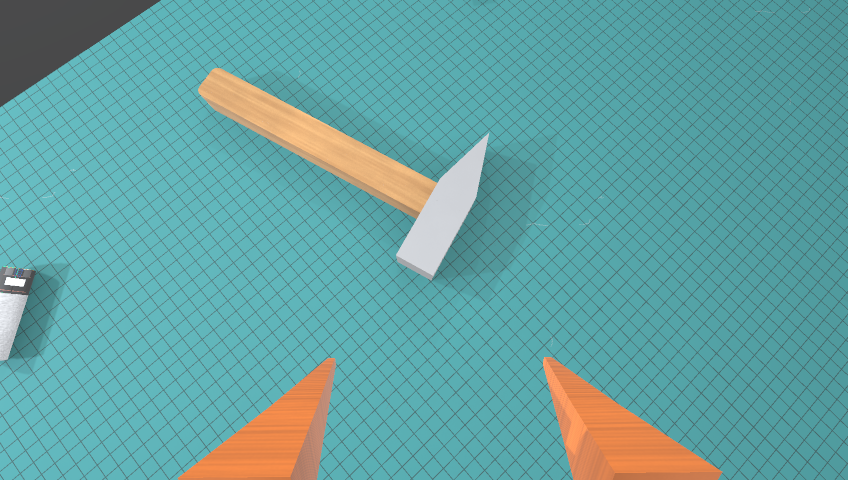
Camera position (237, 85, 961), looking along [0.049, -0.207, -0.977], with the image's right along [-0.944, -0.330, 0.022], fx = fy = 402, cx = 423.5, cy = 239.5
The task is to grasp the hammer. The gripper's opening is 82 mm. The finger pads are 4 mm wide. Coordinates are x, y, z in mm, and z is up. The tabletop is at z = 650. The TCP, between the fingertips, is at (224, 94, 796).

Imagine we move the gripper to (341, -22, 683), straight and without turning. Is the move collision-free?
Yes

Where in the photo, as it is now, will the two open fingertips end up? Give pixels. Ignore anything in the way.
(276, 140) and (387, 141)
